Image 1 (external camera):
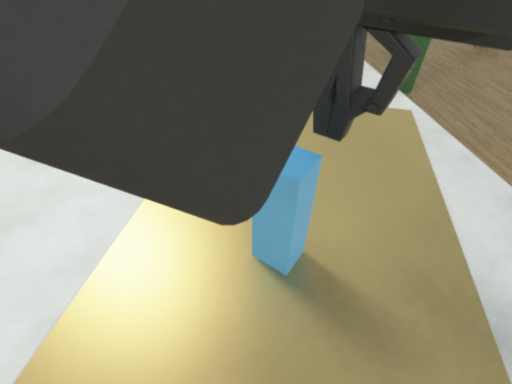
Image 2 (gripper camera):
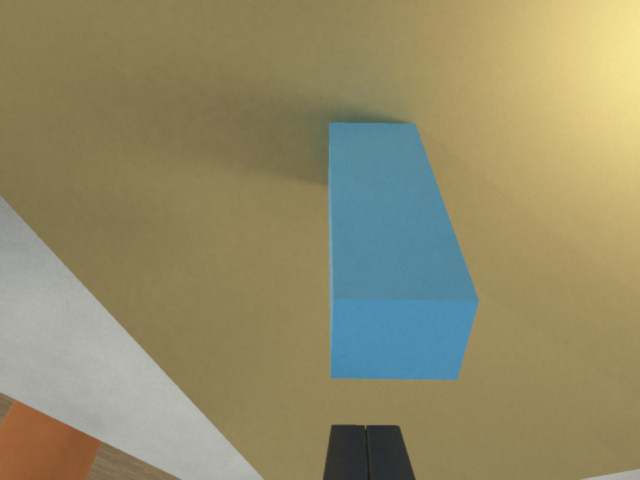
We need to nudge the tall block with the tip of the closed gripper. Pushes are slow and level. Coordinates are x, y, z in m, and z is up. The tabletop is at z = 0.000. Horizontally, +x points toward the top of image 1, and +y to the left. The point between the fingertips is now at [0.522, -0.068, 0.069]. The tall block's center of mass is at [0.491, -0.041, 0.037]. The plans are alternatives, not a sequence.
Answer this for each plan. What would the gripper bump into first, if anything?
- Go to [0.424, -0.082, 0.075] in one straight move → Nothing
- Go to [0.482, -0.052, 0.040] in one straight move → The tall block
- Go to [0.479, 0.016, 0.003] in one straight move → The tall block
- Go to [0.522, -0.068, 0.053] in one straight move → Nothing
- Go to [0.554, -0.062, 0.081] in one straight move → Nothing
